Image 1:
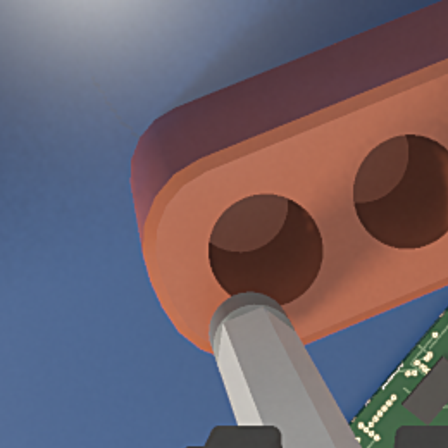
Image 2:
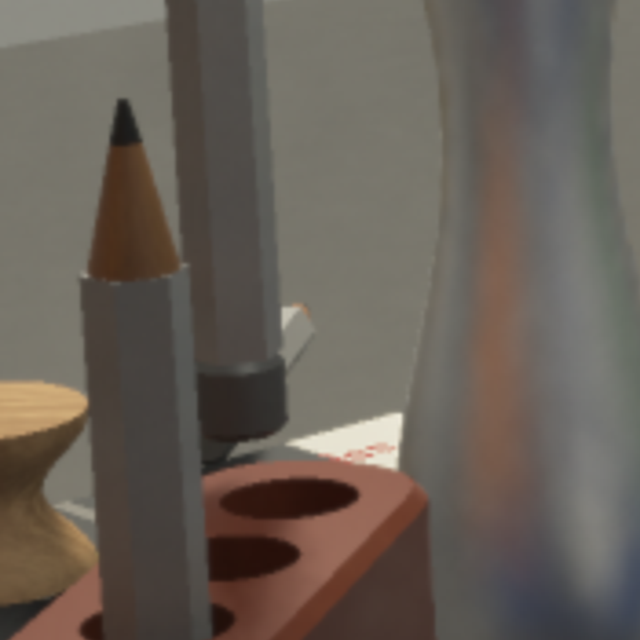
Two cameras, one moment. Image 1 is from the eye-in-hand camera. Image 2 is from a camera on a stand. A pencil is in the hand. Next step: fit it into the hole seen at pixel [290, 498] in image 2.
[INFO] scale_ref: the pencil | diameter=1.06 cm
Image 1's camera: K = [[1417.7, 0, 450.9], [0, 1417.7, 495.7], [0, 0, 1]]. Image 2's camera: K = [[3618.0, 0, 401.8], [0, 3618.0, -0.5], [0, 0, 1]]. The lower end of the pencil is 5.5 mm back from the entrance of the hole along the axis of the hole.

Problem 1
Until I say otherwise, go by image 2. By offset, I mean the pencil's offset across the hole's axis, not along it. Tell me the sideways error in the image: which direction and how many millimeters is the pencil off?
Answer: Left, 4.9 mm

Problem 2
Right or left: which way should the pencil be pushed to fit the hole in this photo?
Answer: It should be pushed to the right.

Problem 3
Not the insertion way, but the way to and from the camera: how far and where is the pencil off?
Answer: 8.3 mm too far from the camera

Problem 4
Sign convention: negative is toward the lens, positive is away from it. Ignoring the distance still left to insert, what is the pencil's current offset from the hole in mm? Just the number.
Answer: 8.3
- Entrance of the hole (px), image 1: [266, 251]
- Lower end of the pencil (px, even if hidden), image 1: [248, 330]
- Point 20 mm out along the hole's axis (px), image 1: [285, 285]
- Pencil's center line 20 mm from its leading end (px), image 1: [267, 372]
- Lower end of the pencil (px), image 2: [240, 431]
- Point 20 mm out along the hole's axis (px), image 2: [279, 317]
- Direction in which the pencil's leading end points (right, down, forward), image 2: [0.05, 0.98, 0.17]
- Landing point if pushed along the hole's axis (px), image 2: [243, 479]
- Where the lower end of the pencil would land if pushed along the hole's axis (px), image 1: [244, 319]
